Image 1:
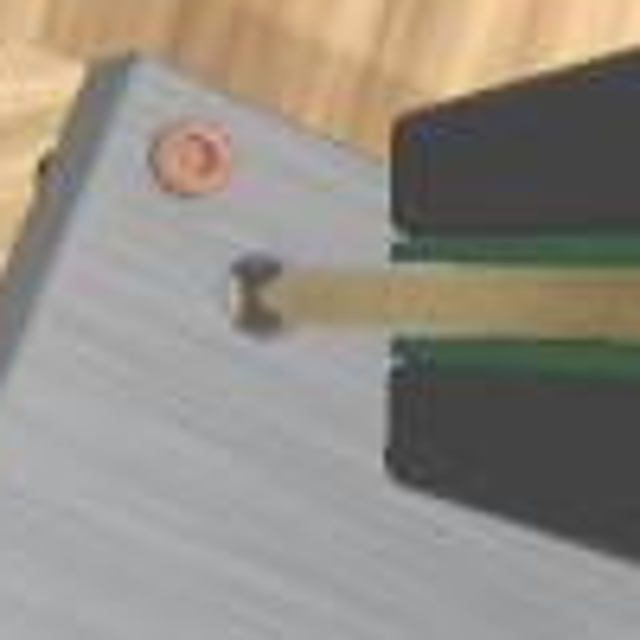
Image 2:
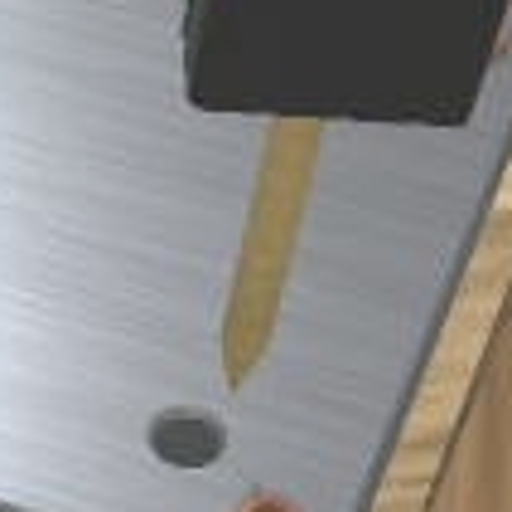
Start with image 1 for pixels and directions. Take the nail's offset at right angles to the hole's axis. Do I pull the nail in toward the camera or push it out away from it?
Push it out away from the camera, 3.1 mm.

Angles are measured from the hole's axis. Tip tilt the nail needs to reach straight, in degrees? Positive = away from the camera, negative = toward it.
-6.0°

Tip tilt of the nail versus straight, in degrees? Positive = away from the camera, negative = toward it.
+6.0°

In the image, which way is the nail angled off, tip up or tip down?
Tip up

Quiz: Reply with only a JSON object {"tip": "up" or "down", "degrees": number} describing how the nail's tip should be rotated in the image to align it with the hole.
{"tip": "down", "degrees": 2.5}
